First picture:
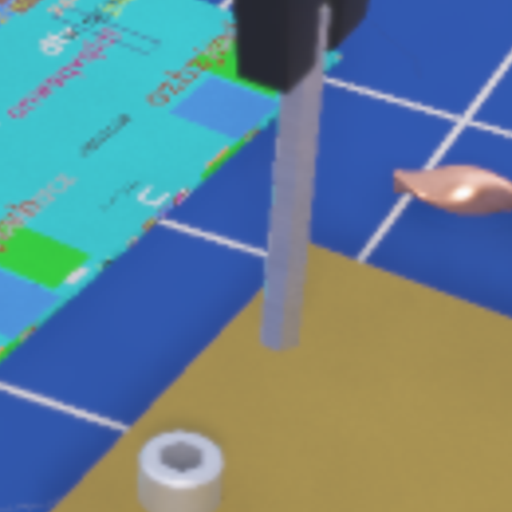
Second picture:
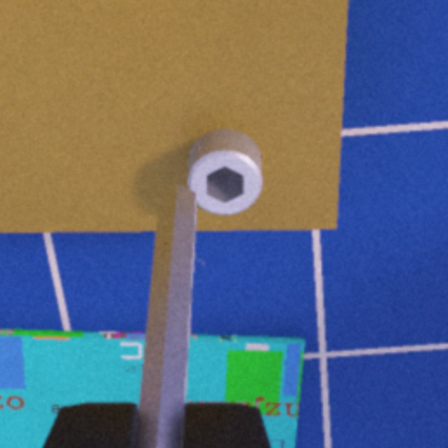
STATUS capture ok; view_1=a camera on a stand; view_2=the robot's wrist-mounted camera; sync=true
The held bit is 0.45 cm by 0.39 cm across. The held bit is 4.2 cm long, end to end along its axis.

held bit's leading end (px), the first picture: (279, 340)
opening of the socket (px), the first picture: (181, 456)
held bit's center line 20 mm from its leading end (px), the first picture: (292, 184)
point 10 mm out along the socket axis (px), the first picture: (186, 384)
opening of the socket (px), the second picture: (224, 184)
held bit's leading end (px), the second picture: (178, 200)
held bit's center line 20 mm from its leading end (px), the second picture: (169, 312)
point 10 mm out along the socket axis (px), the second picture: (225, 231)
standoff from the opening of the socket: 16.1 mm
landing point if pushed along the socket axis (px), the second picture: (181, 125)
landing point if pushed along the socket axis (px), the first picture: (270, 458)

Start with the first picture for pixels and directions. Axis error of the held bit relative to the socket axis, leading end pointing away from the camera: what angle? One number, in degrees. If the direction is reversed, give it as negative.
-1

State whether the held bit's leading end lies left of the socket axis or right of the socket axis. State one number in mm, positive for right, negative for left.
9.4

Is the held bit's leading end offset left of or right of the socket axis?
right

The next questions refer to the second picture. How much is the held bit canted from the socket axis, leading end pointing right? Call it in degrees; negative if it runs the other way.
1
